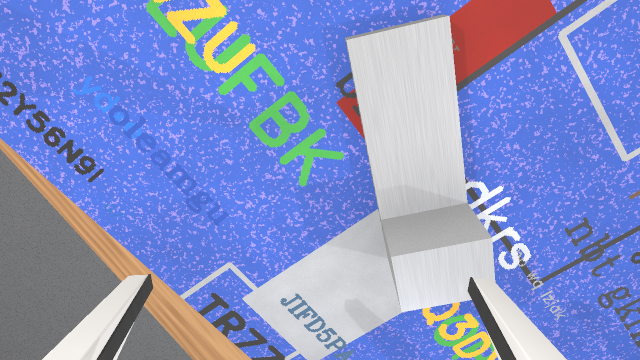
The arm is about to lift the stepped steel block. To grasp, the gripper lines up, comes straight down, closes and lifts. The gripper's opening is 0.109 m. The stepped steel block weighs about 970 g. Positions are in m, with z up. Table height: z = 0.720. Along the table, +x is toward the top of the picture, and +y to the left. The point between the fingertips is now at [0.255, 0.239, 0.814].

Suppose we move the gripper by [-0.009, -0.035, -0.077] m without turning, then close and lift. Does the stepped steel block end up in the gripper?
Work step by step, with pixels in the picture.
Open fingertips: [276, 202] and [484, 204]
Their height above the table: 0.016 m
Way in: clear.
The fingers overlap it by 0.031 m from their tips.
They only catch its edge, so the first finger pushes it aside.
Answer: No.
